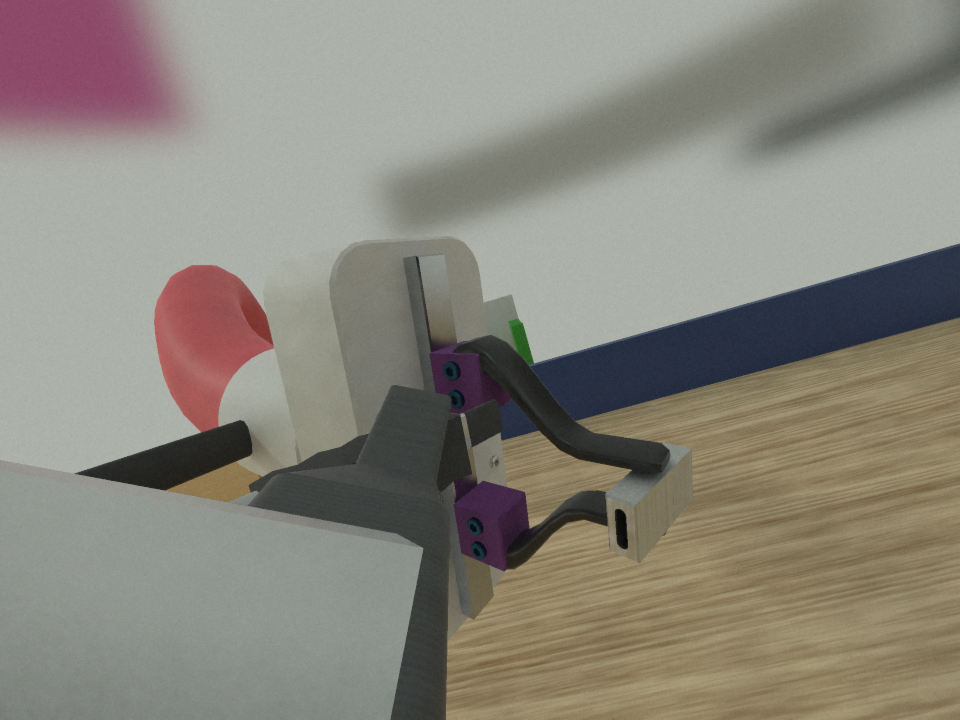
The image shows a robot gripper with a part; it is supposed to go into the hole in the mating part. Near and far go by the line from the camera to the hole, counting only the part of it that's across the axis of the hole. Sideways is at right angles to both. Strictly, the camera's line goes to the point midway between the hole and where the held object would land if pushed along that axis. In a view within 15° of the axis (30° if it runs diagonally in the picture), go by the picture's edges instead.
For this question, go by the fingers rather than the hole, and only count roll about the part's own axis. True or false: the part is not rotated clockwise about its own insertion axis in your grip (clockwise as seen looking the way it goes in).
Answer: True
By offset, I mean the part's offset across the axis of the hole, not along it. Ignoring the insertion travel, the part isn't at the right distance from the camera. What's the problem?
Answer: It's too far from the camera.
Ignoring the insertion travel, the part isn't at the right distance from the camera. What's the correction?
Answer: Bring it closer to the camera.
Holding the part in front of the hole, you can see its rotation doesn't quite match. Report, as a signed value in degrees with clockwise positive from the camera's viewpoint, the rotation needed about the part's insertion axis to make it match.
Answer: +5 degrees
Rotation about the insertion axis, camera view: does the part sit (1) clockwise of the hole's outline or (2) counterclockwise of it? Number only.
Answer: 2
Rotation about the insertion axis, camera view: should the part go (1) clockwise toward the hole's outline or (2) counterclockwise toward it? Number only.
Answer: 1
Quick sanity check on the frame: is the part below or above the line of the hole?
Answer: Above
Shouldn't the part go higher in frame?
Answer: No
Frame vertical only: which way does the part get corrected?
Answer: Toward the bottom
